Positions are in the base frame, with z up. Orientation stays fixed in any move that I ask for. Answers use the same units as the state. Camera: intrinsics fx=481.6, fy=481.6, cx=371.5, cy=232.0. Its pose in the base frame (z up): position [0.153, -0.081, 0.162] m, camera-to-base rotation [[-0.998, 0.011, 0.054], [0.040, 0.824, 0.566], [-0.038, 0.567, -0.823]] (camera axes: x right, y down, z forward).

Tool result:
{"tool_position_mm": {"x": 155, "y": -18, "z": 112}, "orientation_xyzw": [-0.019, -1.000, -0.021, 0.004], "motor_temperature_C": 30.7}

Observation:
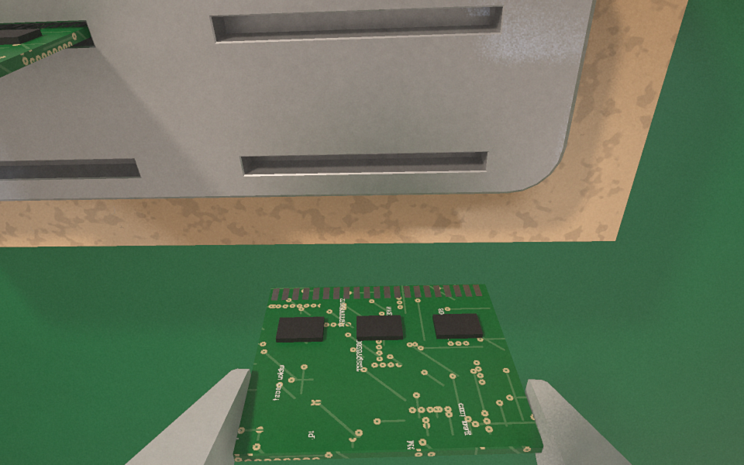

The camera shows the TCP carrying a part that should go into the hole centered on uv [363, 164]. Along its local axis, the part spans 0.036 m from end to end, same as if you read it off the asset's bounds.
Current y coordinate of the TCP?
-18 mm

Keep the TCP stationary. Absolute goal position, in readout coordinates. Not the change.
{"x": 155, "y": -18, "z": 112}

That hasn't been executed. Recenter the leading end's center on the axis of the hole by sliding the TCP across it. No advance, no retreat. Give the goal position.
{"x": 157, "y": -43, "z": 112}
